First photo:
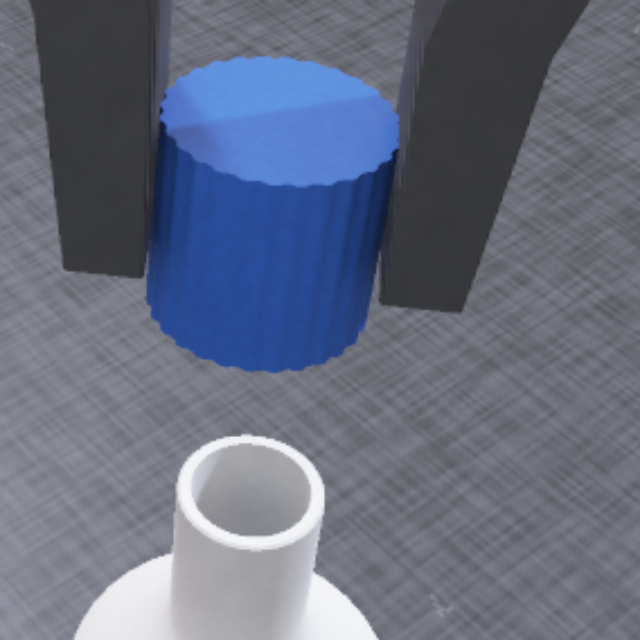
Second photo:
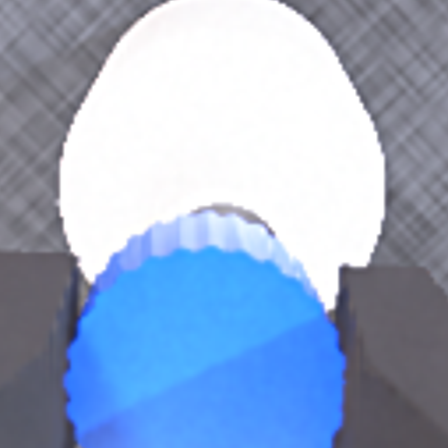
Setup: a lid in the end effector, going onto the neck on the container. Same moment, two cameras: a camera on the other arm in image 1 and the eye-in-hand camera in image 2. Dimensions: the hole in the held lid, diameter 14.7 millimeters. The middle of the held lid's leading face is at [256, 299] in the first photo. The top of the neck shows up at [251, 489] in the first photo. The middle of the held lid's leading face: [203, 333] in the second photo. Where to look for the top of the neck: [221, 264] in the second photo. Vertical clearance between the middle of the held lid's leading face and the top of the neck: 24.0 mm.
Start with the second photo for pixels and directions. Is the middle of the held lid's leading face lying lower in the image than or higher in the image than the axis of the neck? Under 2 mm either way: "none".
none
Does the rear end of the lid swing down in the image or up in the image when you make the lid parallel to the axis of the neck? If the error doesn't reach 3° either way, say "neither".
down
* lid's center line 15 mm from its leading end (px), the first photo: [276, 150]
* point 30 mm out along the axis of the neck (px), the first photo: [279, 251]
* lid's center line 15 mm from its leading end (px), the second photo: [205, 376]
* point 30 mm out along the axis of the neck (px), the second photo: [221, 361]
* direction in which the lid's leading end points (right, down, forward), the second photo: [-0.02, -0.18, 0.98]
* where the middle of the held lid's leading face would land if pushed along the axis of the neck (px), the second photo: [206, 259]
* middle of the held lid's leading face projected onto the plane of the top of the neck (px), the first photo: [236, 484]
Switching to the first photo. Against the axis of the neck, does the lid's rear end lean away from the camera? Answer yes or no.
yes
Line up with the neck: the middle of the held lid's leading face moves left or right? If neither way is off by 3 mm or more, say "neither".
neither
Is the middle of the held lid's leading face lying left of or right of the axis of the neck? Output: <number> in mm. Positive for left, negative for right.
+1.4
